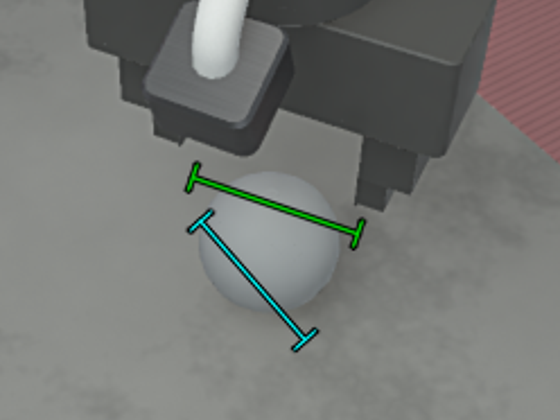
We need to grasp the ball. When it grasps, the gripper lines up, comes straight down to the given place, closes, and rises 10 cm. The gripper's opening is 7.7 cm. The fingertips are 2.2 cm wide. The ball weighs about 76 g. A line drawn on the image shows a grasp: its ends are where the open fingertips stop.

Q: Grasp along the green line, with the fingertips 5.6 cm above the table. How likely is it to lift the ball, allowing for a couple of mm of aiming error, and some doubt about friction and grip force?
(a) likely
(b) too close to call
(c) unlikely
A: c
